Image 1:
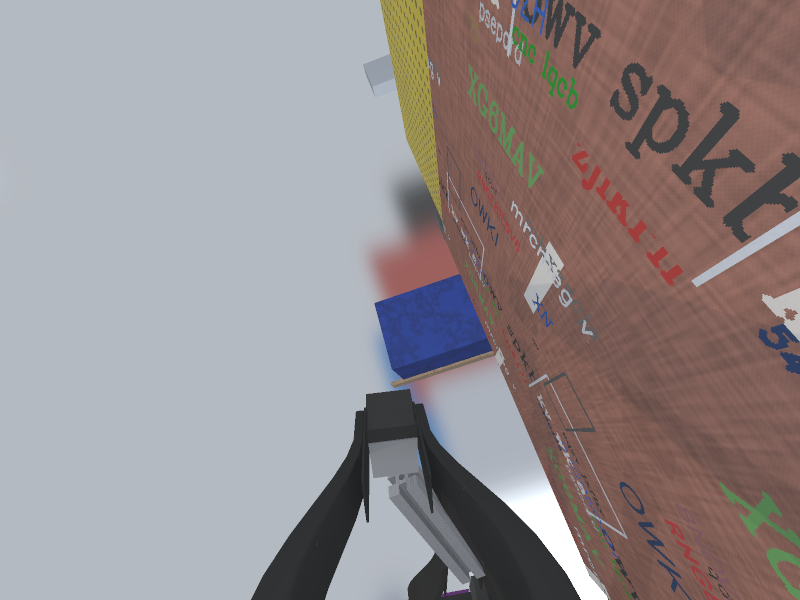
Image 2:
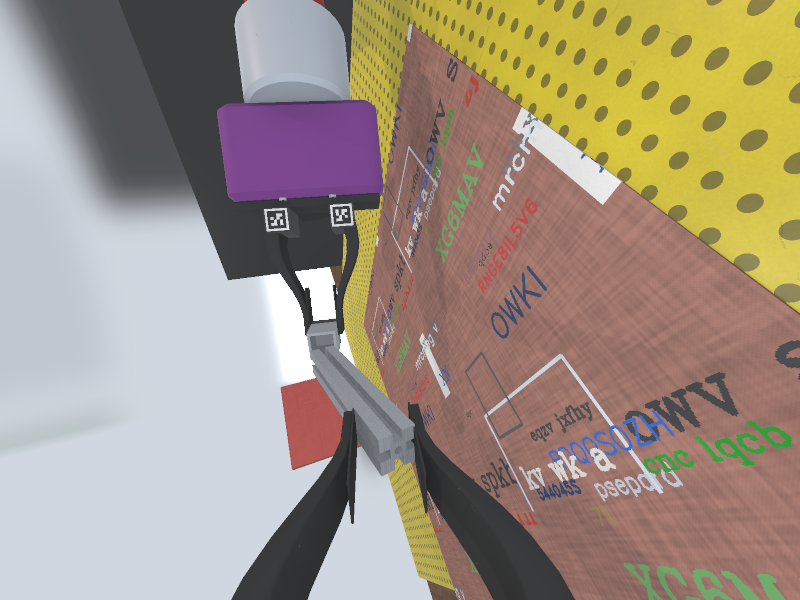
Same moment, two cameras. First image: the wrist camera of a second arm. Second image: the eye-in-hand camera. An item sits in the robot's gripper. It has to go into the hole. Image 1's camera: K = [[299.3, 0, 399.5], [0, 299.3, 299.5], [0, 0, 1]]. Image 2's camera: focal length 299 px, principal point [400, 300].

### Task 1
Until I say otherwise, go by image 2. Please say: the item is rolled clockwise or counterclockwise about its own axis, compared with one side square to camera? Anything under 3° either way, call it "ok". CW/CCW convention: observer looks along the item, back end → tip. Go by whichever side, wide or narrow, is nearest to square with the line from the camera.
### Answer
Clockwise
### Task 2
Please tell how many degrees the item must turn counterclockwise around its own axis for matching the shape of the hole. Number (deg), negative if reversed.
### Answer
+1
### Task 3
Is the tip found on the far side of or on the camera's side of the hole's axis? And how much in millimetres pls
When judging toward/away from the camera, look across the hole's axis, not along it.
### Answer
Far side, 0.5 mm
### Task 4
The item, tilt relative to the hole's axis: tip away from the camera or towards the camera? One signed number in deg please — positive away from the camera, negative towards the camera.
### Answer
+10
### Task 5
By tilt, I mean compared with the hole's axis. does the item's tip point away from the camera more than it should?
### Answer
yes
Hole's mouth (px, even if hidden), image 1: [394, 454]
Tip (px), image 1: [401, 476]
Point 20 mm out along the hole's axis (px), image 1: [396, 482]
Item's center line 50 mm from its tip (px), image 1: [440, 527]
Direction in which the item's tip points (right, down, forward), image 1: [-0.44, -0.80, -0.41]
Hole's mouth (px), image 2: [322, 345]
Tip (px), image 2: [323, 359]
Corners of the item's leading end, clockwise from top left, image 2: [310, 351], [333, 345], [336, 366], [313, 373]
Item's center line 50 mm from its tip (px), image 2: [351, 393]
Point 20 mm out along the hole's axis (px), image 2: [318, 358]
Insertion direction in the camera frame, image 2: [-0.13, -0.25, 0.96]
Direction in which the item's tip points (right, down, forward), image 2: [-0.50, -0.17, 0.85]
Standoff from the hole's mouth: 18.5 mm
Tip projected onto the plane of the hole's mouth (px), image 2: [326, 347]
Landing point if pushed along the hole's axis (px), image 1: [399, 450]
